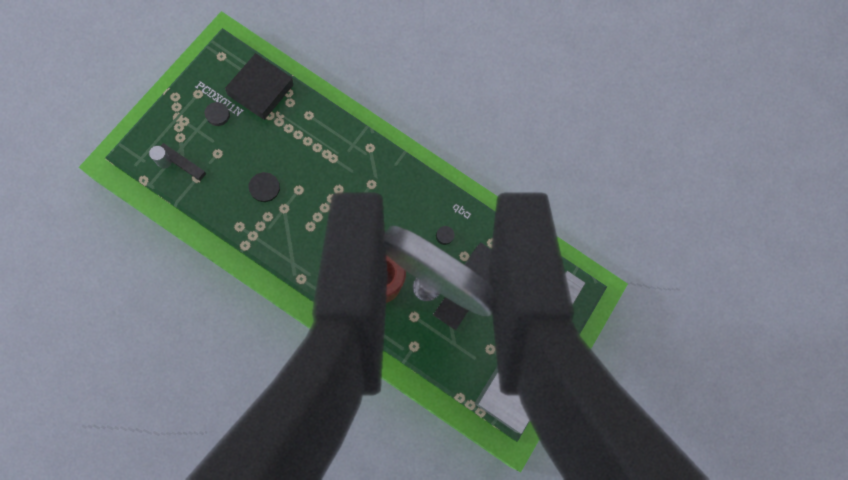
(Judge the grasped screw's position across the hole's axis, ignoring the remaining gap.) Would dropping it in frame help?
No

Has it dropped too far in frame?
Yes

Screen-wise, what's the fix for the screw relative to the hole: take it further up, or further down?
Take it further up on the screen.

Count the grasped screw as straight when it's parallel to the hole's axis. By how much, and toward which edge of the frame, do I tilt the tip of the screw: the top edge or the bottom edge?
2° toward the bottom edge

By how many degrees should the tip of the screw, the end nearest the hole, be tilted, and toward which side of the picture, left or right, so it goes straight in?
2° to the left

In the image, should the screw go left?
Yes
